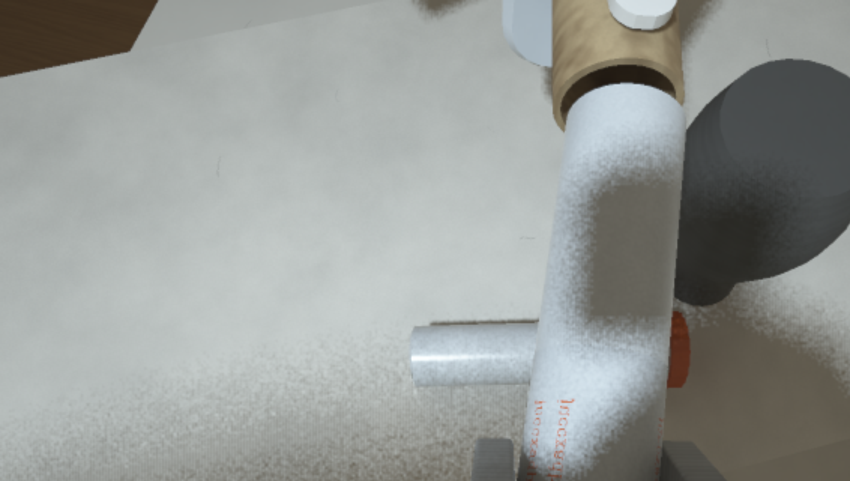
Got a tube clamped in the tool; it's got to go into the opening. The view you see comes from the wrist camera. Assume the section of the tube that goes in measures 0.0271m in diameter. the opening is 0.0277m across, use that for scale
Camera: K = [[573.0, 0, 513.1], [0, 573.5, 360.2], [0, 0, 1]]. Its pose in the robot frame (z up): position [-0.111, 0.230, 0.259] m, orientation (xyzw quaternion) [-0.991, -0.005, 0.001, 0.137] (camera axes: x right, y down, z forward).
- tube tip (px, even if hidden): (625, 122)
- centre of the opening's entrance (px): (617, 106)
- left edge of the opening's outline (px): (560, 114)
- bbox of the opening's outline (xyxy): [560, 64, 676, 141]
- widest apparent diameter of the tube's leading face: 108 px
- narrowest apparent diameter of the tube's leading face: 70 px
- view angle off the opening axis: 52 deg
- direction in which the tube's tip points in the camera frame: [0.14, -0.96, 0.25]
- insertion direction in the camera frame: [0.01, -0.97, 0.25]
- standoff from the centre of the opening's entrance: 8.9 mm

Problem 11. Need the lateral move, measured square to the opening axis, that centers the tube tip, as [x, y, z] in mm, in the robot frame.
[-0.6, 0.2, -5.9]

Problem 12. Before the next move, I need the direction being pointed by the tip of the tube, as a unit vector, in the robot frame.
[0.13, 0.99, 0.02]

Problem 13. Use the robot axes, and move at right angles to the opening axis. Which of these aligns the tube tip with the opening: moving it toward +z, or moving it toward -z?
-z

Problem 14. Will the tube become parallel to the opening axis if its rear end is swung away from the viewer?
yes

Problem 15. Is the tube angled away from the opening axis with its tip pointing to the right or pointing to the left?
right

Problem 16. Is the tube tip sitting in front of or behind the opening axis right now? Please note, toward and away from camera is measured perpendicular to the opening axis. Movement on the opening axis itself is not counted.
in front

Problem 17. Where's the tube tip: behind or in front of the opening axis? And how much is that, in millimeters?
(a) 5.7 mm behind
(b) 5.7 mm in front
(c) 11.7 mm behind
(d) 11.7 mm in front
b

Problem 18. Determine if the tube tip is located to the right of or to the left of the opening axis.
right

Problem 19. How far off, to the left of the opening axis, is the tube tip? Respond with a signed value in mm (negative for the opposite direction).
-1.8
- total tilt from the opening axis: 7 deg
